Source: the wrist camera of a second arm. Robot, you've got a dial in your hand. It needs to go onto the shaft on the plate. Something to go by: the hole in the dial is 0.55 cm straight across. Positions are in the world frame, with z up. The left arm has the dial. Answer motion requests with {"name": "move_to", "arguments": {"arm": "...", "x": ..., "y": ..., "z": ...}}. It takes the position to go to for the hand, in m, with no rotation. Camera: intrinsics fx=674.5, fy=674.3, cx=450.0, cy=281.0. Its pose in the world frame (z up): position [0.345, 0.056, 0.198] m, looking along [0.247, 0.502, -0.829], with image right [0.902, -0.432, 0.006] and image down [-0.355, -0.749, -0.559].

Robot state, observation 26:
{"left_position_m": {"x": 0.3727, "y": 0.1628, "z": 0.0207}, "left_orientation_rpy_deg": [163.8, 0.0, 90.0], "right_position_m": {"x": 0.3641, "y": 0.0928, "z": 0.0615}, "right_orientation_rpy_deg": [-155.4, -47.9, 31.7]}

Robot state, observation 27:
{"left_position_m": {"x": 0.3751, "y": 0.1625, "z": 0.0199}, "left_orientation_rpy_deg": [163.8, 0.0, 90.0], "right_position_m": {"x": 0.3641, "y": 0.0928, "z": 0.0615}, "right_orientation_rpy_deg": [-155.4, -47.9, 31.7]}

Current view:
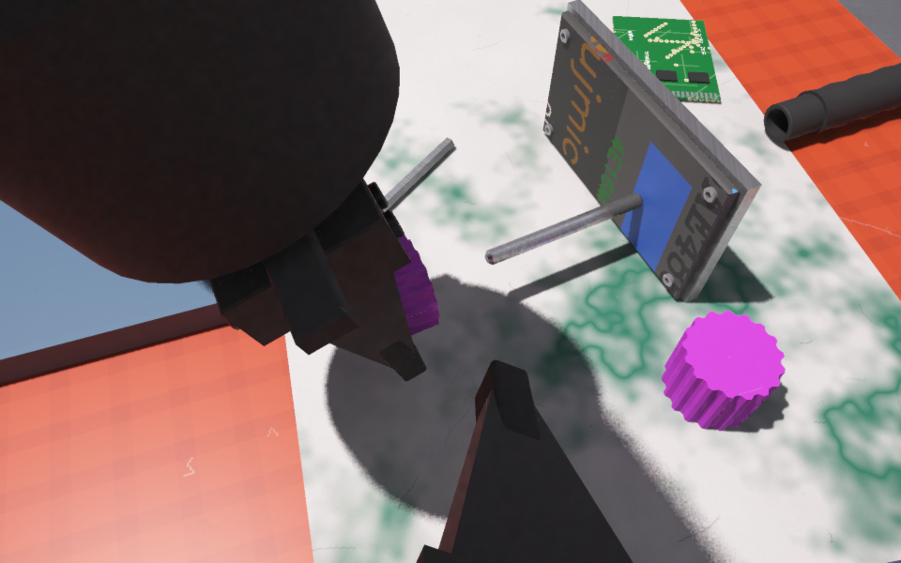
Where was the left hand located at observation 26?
{"x": 0.3727, "y": 0.1628, "z": 0.0207}
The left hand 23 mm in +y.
{"name": "move_to", "arguments": {"arm": "left", "x": 0.3751, "y": 0.1855, "z": 0.0199}}
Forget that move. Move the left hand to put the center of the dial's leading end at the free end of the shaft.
{"name": "move_to", "arguments": {"arm": "left", "x": 0.3998, "y": 0.1650, "z": 0.0129}}
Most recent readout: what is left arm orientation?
[163.8, 0.0, 90.0]
